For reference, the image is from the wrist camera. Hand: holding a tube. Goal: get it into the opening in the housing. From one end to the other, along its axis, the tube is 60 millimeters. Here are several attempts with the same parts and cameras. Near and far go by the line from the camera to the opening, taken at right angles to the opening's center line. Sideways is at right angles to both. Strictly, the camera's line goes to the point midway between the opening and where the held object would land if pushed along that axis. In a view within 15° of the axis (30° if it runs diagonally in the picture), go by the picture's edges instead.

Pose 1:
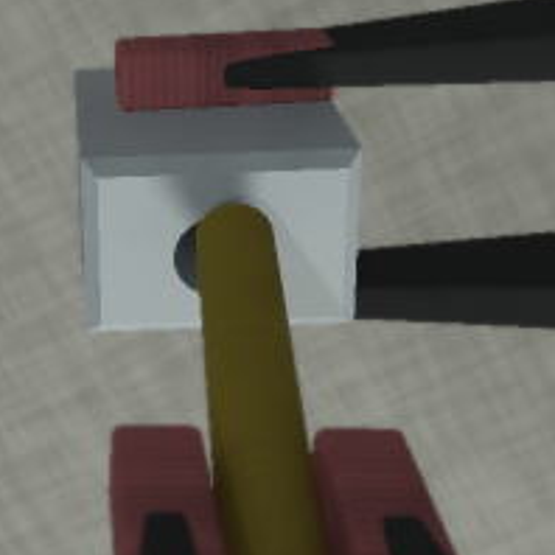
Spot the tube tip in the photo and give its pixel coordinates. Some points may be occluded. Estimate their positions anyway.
(234, 236)
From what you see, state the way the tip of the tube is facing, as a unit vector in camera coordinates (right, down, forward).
[0.07, -0.48, 0.87]

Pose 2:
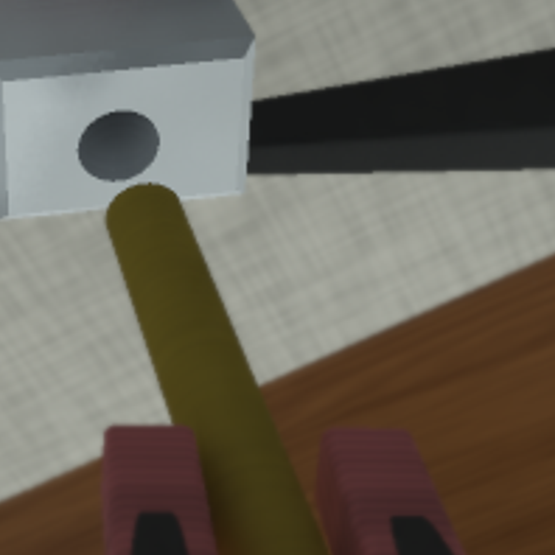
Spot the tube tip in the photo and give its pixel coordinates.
(143, 215)
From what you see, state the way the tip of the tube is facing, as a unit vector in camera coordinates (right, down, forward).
[-0.14, -0.54, 0.83]

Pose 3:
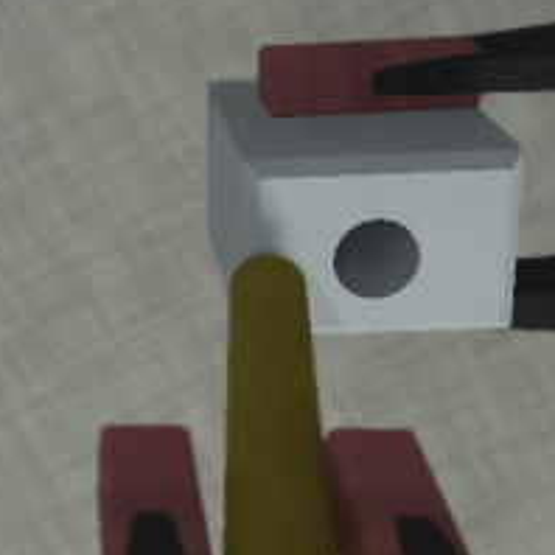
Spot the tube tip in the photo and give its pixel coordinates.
(267, 289)
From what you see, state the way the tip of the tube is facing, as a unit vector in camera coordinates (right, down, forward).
[0.15, -0.32, 0.93]

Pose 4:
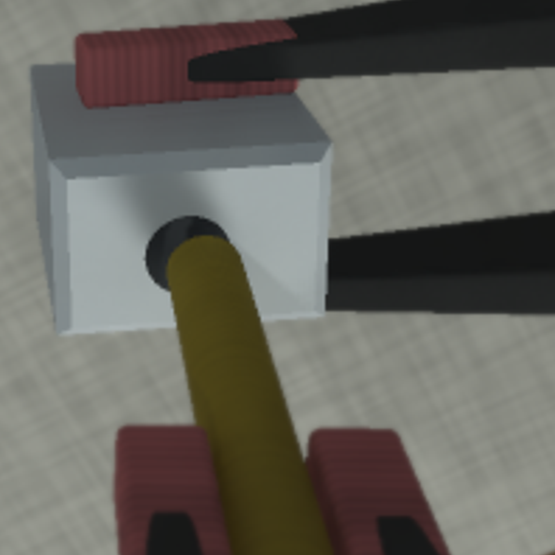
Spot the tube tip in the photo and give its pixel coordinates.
(204, 270)
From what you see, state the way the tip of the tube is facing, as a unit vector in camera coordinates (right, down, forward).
[0.01, -0.38, 0.93]

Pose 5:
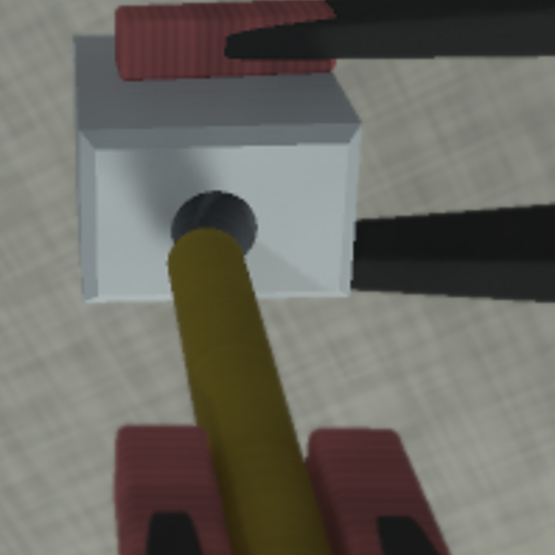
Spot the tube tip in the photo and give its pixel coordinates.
(205, 262)
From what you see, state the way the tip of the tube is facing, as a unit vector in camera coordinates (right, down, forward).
[0.01, -0.40, 0.92]
